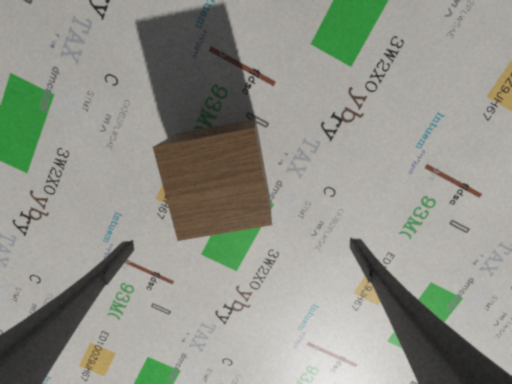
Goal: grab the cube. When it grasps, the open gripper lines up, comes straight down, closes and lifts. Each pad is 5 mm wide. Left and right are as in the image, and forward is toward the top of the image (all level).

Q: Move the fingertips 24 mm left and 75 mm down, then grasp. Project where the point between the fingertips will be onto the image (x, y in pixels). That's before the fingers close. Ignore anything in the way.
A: (210, 195)

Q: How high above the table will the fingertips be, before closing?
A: 56 mm

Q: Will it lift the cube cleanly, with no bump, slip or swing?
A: Yes

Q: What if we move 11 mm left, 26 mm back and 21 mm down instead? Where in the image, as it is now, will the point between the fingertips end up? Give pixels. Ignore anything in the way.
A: (224, 271)

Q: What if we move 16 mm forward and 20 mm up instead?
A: (238, 228)
